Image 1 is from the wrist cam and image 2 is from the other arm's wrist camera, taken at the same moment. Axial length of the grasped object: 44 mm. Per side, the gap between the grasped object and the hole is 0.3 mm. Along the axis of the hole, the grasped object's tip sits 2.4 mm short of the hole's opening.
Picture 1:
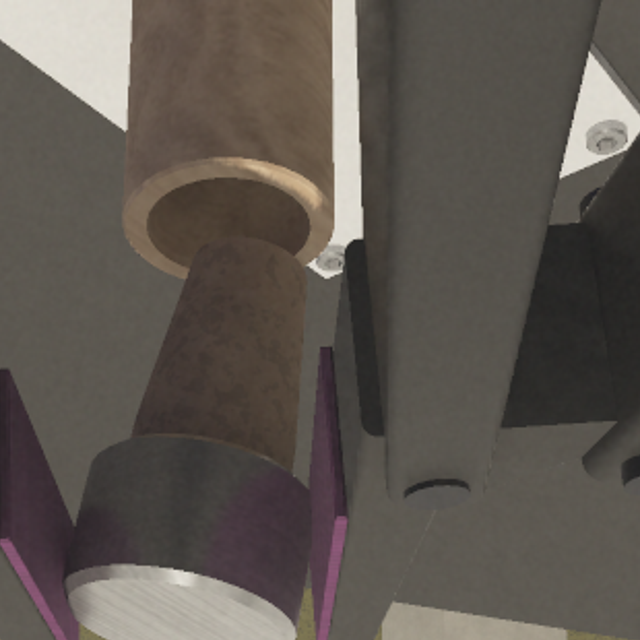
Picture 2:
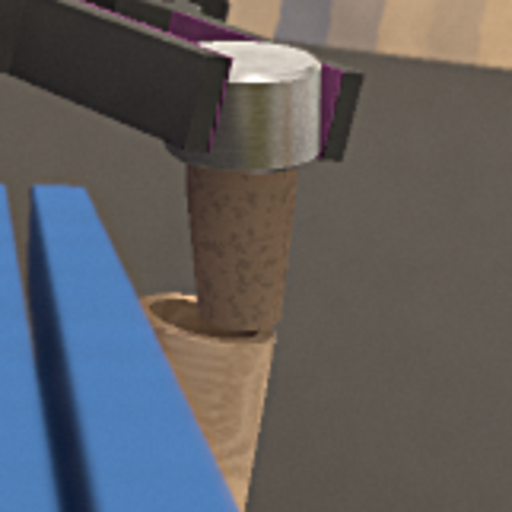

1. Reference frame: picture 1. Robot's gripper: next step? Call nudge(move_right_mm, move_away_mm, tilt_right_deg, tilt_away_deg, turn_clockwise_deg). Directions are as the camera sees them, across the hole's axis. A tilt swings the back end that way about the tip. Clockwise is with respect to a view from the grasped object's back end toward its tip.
nudge(-2.5, -5.2, 10, 3, 0)
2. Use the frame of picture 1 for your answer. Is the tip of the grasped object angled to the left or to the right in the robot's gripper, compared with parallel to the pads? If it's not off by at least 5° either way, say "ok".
right
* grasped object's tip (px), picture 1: [249, 274]
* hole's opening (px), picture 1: [228, 229]
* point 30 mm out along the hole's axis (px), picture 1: [224, 477]
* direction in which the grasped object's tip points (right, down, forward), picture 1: [0.18, -0.92, 0.35]
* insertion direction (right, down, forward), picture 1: [0.02, -0.95, 0.31]
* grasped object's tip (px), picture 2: [239, 314]
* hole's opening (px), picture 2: [204, 318]
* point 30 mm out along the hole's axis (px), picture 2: [235, 143]
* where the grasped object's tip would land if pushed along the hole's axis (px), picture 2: [236, 328]
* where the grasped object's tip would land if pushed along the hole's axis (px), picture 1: [249, 256]
